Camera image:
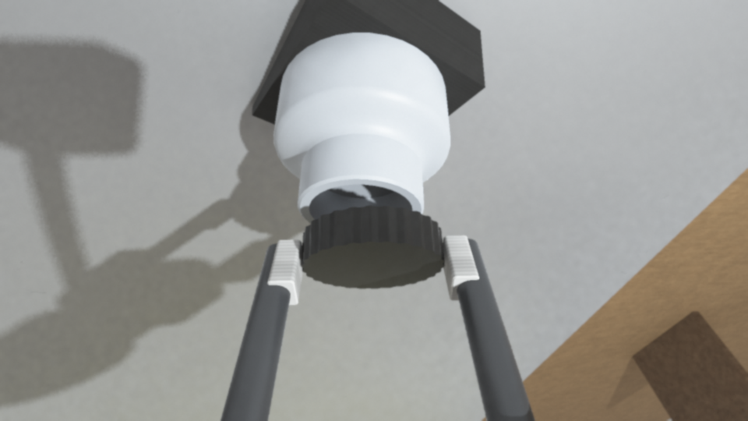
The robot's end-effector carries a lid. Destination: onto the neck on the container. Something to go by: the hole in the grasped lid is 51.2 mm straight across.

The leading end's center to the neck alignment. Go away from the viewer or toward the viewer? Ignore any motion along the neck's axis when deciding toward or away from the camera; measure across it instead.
Toward
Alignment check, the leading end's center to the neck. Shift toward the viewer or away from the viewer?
Toward
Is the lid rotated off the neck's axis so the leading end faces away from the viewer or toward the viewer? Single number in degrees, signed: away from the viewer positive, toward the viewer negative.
-2
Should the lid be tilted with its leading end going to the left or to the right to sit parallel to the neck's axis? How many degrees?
2° right
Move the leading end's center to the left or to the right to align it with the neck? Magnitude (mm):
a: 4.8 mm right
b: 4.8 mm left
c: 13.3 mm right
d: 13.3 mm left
b
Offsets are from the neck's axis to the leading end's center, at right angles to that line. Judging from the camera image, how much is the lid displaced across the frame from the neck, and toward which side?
4.8 mm toward the right
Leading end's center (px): [372, 237]
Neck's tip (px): [360, 211]
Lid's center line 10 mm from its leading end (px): [373, 260]
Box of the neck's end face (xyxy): [300, 179, 421, 237]
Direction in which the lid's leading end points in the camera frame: [-0.03, -0.90, 0.44]
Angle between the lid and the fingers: 26°
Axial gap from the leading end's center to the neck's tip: 8.5 mm
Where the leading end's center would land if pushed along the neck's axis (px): [372, 218]
